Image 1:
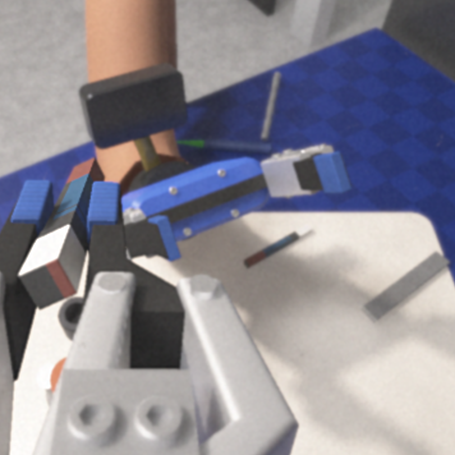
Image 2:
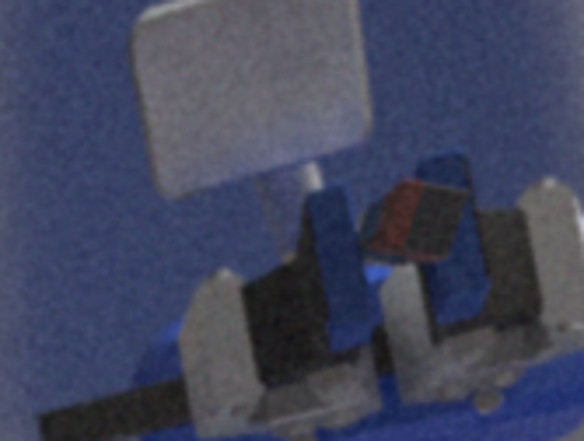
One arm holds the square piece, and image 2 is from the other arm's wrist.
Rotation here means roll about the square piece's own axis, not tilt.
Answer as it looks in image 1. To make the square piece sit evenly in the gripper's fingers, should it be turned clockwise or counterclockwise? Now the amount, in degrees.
clockwise, 27 deg

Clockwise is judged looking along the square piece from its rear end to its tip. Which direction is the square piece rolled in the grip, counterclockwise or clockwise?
counterclockwise

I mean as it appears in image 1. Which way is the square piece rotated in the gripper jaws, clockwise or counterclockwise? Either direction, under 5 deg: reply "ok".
counterclockwise

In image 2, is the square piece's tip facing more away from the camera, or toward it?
toward

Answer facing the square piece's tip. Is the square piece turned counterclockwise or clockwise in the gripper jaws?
clockwise
